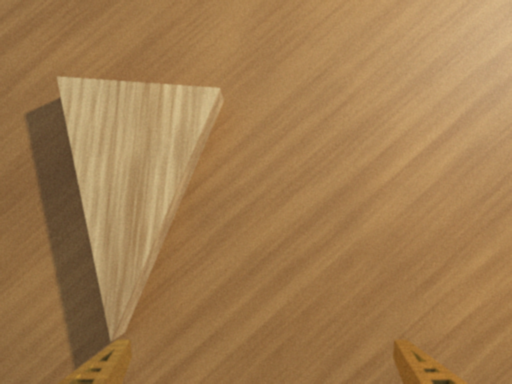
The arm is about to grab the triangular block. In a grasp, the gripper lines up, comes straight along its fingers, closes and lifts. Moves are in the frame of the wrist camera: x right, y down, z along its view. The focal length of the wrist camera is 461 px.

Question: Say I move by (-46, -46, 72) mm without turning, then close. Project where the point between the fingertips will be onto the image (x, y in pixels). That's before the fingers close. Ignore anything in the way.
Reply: (144, 173)

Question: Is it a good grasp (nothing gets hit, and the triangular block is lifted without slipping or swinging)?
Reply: Yes
